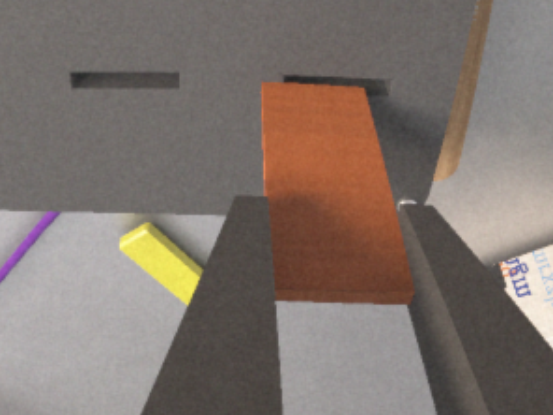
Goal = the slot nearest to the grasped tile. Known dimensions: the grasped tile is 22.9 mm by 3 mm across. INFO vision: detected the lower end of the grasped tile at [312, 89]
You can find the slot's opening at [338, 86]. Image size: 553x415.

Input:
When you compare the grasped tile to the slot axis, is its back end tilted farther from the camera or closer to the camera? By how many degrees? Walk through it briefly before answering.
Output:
If it were straight, the grasped tile would be seen about 33° from end-on
It's seen about 31° from end-on
Its back end leans 33 - 31 = 2° closer to the camera, so its leading end points farther from the camera
So: 2° closer

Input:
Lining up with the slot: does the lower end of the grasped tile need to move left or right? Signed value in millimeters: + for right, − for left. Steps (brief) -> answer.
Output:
Leading end at [312, 89], slot at [338, 86]
Gap along the axis ≈ 0.4 mm
Pushed straight in, it lands at [312, 88]
Its miss has a component of 25.6 px left
Scale that way ≈ 4.45 px/mm
Offset = 25.6 / 4.45 = 5.8 mm
So: +5.8

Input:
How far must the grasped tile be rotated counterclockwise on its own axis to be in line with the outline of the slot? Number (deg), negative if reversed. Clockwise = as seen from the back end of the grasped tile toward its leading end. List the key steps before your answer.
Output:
Across its leading end, its midline runs from [261, 87] to [362, 92]
Matched to the slot, that would run from [261, 87] to [363, 92]
So it's rolled about 1° clockwise
So: +1

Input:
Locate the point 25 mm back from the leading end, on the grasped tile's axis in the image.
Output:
[322, 154]

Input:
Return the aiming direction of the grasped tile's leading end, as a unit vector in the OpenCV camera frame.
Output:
[0.03, -0.65, 0.76]

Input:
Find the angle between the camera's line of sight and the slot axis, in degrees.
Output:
33

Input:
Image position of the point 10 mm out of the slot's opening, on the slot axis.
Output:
[343, 111]

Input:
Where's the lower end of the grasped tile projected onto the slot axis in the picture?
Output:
[338, 87]

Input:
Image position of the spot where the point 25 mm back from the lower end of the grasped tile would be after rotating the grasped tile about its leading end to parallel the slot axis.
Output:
[323, 158]

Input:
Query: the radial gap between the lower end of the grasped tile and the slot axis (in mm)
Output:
5.8
